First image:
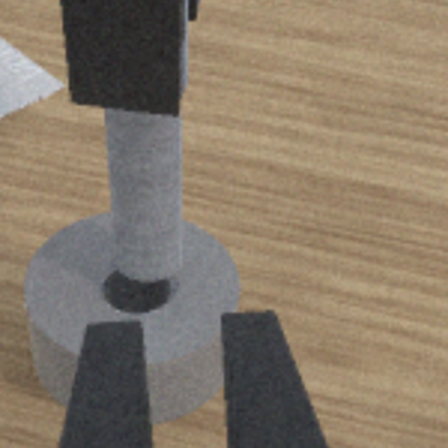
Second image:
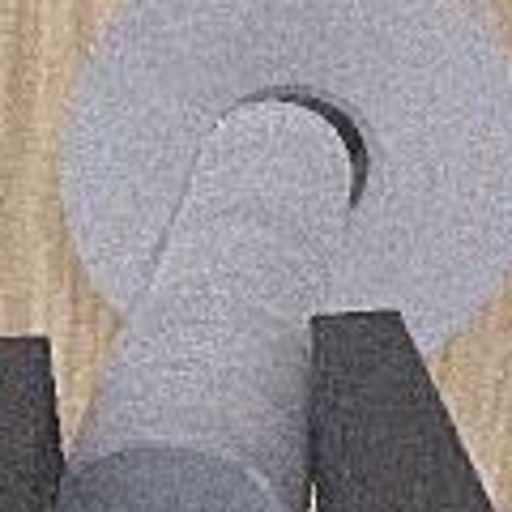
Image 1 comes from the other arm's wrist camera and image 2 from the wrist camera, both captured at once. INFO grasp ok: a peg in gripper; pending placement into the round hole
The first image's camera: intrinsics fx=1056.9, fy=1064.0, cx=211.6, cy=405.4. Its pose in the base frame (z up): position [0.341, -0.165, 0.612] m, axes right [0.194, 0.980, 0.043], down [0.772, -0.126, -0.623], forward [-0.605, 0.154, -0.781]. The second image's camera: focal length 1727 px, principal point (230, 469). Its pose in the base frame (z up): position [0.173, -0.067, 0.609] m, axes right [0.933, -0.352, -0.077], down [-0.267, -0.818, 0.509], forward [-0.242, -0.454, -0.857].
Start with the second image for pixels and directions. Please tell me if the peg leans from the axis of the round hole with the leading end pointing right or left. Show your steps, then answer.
Leading end at (275, 173)
50 mm back along its center line: (217, 383)
If it were straight, that would be at (246, 366)
The difference has a component of 26.7 px left
At about 10.59 px/mm, that's 26.7 / 10.59 = 2.5 mm
Its back end leans asin(2.5 / 50) = 3° that way, so its leading end points right
Answer: right
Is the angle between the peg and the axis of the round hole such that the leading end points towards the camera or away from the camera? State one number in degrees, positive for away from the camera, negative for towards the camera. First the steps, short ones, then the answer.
Leading end at (275, 173)
50 mm back along its center line: (217, 383)
If it were straight, that would be at (246, 366)
The difference has a component of 21.7 px away from the camera
At about 9.38 px/mm, that's 21.7 / 9.38 = 2.3 mm
Its back end leans asin(2.3 / 50) = 3° that way, so its leading end points towards the camera
Answer: -3
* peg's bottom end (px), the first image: (148, 258)
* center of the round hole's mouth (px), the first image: (136, 283)
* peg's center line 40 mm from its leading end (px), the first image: (143, 128)
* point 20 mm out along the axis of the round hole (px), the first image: (135, 227)
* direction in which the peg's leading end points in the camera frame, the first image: [-0.01, 0.67, 0.74]
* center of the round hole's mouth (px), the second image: (293, 172)
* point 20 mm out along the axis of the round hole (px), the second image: (284, 236)
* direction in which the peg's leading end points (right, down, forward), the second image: [0.13, -0.54, 0.83]
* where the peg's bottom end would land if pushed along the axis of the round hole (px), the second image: (279, 149)
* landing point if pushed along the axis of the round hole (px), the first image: (148, 280)
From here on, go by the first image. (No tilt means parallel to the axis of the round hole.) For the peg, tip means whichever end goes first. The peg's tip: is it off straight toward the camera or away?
Toward, by 4°.
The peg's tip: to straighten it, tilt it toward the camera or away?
Away, by 4°.
